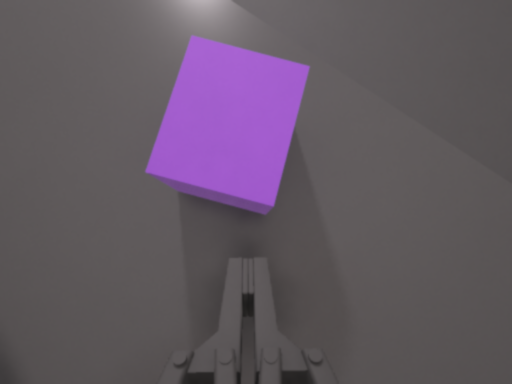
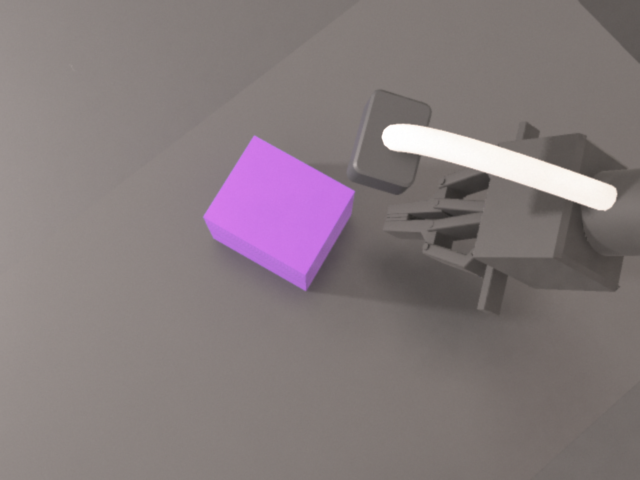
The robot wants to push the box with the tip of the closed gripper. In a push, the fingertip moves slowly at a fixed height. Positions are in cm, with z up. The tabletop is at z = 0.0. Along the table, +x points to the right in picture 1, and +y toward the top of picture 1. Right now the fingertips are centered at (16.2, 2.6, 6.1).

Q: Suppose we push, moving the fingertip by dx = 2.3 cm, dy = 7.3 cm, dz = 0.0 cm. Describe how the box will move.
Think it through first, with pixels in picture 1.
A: The push goes from (248, 269) to (289, 132).
In picture 1, it goes mostly up.
The center of mass is at (233, 138). Projected to the push's height, it's at (231, 120).
The push's line passes right of the center of mass.
Pushing up, right of the center of mass, turns it counterclockwise.
Answer: It slides, and turns counterclockwise by about 35° (seen from above).
